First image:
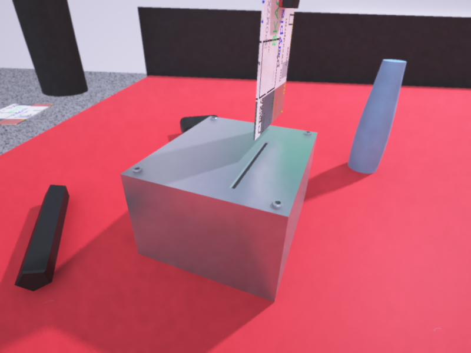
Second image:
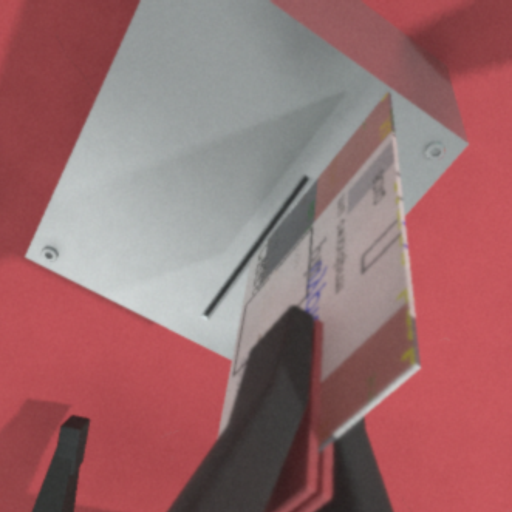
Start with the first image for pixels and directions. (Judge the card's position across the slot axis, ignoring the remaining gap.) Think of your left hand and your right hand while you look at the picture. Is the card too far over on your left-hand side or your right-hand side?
It's too far over on the right-hand side.

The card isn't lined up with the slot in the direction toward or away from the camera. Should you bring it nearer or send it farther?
Nearer

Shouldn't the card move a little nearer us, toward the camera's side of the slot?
Yes

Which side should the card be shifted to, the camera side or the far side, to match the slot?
The camera side, 30 mm.

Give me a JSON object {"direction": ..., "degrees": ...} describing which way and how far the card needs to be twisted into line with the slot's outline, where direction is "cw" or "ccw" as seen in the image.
{"direction": "ccw", "degrees": 2}

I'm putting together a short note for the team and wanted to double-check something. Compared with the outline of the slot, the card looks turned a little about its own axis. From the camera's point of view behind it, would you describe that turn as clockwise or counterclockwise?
Clockwise
